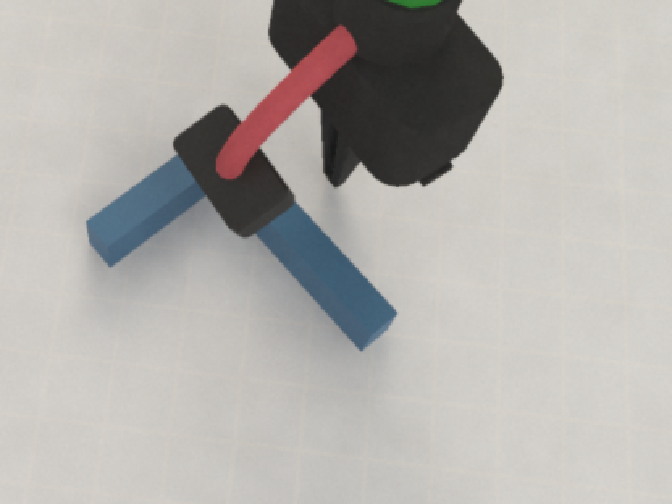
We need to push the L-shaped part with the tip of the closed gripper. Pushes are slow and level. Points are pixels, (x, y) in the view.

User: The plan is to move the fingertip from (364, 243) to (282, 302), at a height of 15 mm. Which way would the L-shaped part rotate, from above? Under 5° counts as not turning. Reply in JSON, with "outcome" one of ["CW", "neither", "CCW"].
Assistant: {"outcome": "CW"}
